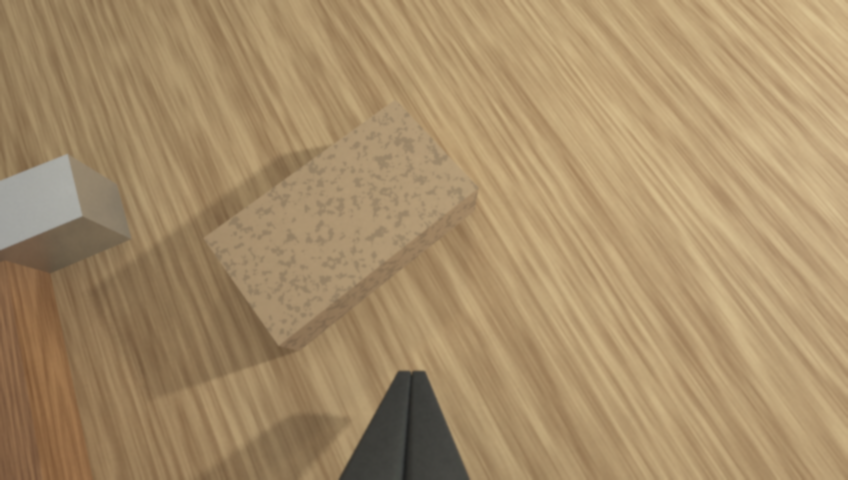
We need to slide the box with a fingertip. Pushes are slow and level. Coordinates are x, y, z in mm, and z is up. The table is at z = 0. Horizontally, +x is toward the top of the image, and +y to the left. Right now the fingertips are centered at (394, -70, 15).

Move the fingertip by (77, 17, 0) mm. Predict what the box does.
It slides, and turns counterclockwise by about 35° (seen from above).

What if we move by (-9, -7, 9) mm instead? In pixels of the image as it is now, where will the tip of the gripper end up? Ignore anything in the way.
(435, 409)

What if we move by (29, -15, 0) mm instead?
(457, 289)

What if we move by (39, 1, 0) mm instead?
(409, 260)
